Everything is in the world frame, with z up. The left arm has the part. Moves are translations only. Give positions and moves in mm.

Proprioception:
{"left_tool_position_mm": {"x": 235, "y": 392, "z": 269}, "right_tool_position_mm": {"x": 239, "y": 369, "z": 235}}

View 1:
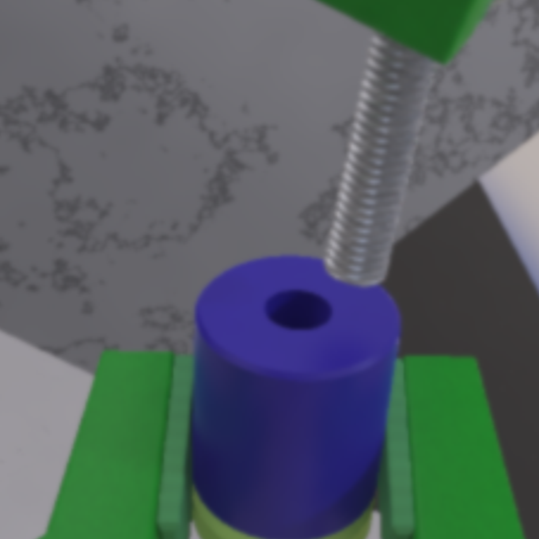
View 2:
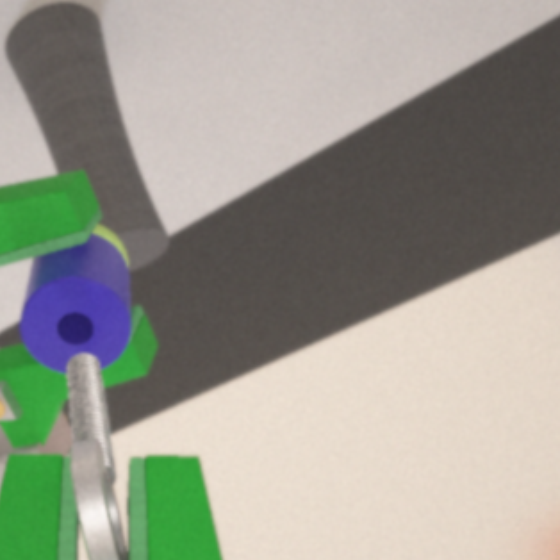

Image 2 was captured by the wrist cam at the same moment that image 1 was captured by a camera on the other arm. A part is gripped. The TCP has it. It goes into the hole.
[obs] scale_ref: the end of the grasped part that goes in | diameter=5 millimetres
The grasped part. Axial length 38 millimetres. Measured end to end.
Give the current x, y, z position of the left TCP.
{"x": 235, "y": 392, "z": 269}

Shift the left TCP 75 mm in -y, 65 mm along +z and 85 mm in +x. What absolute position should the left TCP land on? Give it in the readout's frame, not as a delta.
{"x": 320, "y": 317, "z": 334}
